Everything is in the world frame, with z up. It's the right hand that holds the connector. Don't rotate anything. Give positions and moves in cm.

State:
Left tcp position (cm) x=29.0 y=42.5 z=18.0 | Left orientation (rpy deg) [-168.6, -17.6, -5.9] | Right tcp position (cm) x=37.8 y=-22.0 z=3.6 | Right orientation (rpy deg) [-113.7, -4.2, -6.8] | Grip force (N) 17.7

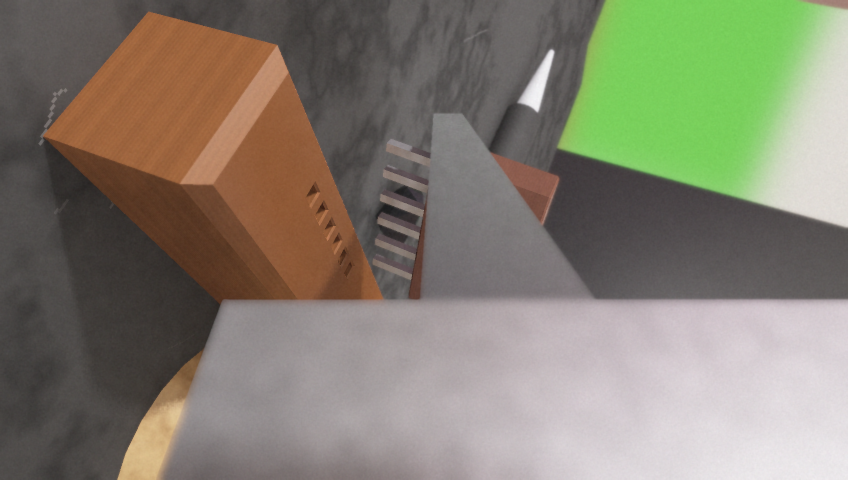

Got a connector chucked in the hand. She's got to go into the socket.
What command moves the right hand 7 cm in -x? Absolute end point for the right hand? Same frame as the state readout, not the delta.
x=30.8 y=-22.0 z=3.6

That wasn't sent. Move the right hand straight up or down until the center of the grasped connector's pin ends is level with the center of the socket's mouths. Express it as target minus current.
x=0.0 y=0.0 z=-0.4
